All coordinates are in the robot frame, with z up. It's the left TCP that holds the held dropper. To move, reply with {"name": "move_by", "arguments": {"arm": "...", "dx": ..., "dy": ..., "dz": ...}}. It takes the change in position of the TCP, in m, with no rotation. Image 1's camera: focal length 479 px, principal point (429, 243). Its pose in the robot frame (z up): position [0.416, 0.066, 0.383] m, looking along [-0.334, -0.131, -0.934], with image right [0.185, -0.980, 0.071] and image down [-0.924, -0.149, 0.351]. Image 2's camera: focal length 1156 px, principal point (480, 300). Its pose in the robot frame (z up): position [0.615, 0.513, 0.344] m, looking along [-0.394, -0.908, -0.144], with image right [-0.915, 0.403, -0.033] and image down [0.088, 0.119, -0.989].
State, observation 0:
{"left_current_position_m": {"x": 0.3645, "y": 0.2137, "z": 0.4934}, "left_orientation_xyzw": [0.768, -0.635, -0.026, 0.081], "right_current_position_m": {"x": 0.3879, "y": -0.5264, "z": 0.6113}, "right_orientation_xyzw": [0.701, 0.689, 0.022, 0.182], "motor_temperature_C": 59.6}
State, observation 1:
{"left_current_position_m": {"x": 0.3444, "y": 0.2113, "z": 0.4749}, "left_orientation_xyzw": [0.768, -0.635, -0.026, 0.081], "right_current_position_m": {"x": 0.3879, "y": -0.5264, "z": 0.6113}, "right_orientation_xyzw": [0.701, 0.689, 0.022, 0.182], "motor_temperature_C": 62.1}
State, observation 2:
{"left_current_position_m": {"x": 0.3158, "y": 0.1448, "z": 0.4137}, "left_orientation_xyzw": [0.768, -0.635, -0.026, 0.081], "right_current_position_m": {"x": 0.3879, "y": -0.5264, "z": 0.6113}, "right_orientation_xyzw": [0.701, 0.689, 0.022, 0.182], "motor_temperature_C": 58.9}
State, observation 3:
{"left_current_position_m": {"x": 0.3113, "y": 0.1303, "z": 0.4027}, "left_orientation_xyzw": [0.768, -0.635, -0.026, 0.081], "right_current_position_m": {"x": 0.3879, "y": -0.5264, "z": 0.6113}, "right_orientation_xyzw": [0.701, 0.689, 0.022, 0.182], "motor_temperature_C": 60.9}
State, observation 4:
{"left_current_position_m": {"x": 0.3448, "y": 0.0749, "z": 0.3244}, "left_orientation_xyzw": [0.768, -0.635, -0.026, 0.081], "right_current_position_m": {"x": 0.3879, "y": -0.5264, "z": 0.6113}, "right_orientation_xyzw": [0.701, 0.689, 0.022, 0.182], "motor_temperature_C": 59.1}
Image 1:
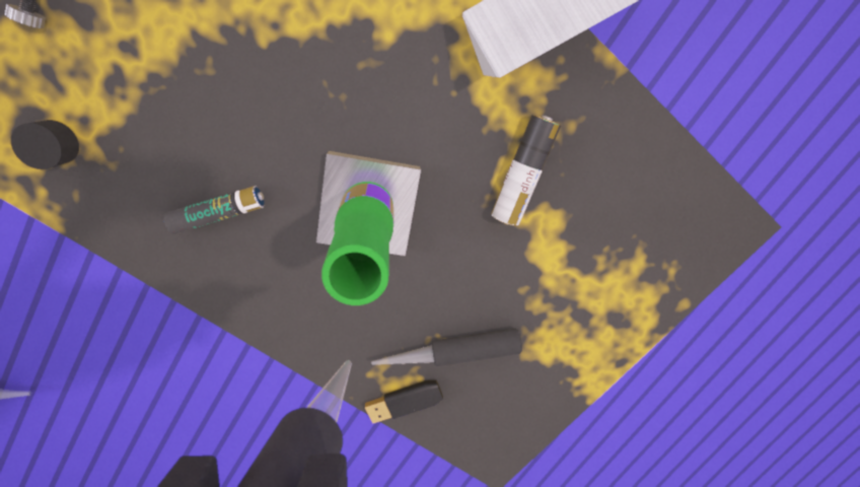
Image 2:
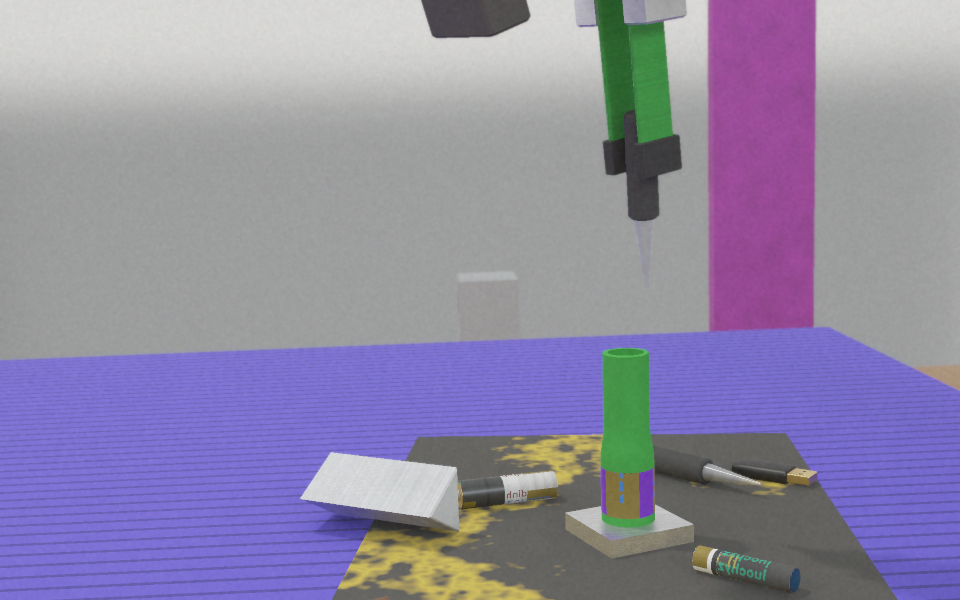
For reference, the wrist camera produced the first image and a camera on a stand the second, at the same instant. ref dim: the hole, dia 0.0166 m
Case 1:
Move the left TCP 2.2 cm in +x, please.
{"name": "move_by", "arguments": {"arm": "left", "dx": 0.0220, "dy": 0.0000, "dz": 0.0000}}

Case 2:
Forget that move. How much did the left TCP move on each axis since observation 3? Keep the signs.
{"x": 0.0335, "y": -0.0554, "z": -0.0783}
